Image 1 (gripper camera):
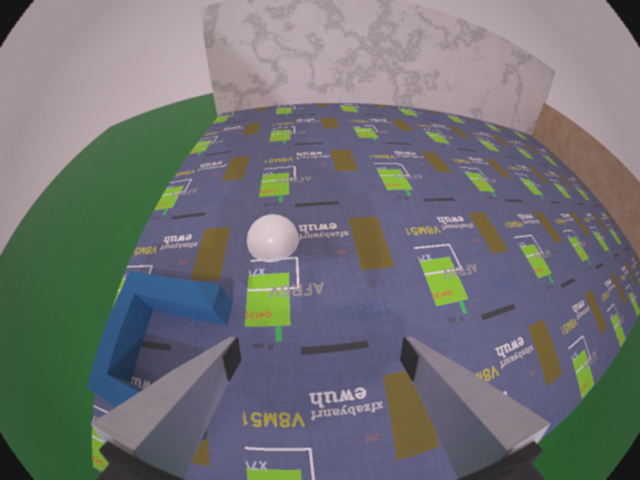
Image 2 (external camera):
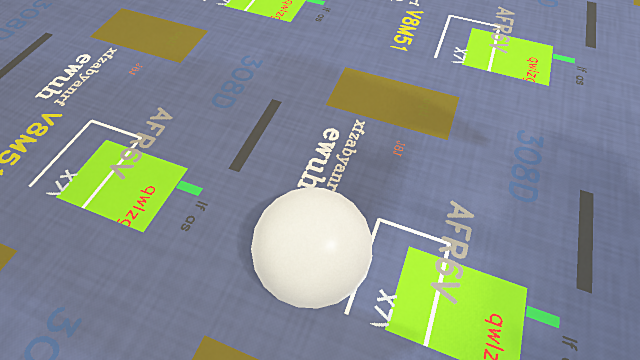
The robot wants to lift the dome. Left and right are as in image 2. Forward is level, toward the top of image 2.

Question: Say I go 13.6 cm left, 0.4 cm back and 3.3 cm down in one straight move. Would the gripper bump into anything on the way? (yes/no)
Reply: yes
